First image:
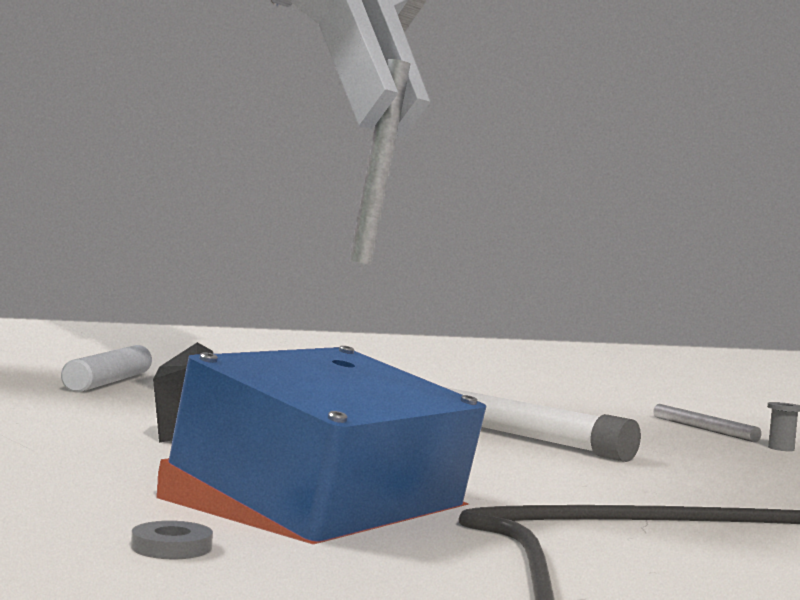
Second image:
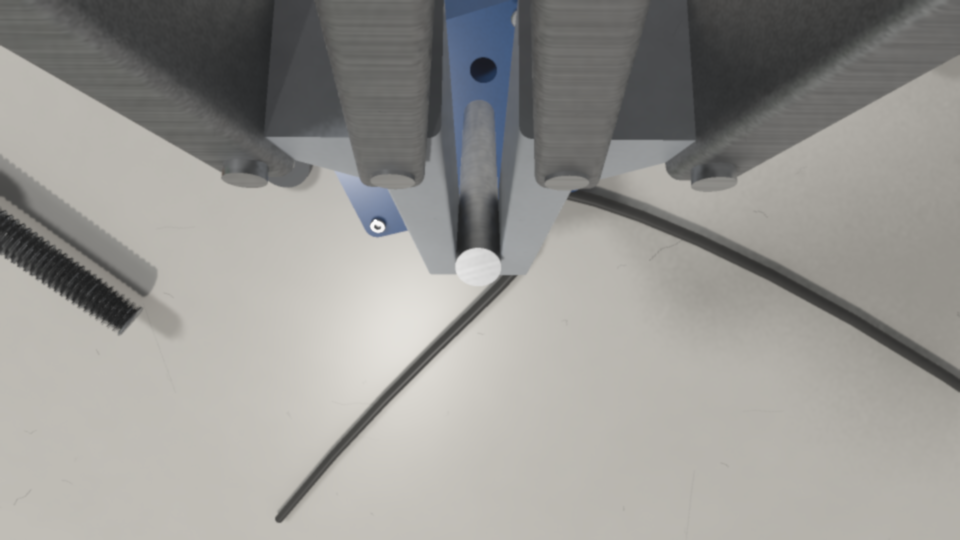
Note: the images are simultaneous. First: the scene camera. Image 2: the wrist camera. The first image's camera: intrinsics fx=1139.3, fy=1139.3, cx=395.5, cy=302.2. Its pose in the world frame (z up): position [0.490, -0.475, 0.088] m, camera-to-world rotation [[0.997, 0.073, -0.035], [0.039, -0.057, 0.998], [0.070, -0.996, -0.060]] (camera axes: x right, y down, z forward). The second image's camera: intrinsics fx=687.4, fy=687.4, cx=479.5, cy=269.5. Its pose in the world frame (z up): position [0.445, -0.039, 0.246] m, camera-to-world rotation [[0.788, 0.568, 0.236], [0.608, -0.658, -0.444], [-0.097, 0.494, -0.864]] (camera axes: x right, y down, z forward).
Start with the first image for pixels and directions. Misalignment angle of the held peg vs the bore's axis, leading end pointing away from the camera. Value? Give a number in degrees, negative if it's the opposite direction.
-6
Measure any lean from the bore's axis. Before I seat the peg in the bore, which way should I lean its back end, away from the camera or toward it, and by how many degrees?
Toward the camera, by 6 degrees.
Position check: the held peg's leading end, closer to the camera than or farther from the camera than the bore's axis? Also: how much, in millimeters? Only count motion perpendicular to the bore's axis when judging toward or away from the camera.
Farther, 3.2 mm
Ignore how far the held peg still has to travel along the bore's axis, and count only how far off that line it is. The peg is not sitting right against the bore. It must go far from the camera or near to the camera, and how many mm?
Near to the camera, by 3.2 mm.
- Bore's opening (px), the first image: x=343, y=363
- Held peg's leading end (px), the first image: x=360, y=262
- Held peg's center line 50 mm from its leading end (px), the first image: x=388, y=116
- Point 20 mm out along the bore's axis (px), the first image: x=356, y=307
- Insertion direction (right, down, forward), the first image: [-0.22, 0.96, 0.17]
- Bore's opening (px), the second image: x=483, y=70
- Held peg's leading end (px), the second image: x=479, y=114
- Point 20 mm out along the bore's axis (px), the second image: x=480, y=101
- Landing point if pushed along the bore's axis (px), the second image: x=484, y=58
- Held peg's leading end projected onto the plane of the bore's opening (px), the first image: x=338, y=360
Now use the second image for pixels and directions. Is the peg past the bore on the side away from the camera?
No
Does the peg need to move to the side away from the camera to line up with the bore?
Yes
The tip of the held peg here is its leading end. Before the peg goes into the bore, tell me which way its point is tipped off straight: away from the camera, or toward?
Away
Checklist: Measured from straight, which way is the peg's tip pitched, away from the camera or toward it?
The tip is pitched 6° away from the camera.
